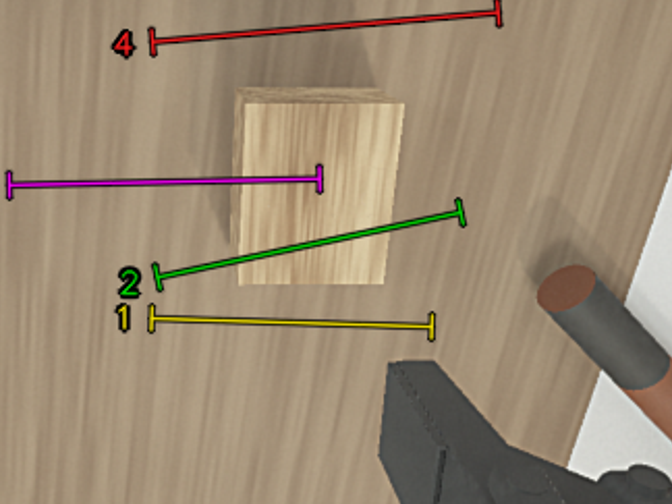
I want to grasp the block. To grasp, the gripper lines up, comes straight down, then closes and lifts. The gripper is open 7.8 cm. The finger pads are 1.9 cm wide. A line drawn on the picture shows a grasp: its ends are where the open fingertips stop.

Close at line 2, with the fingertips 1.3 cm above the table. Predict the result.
It's held firmly, and lifts cleanly.
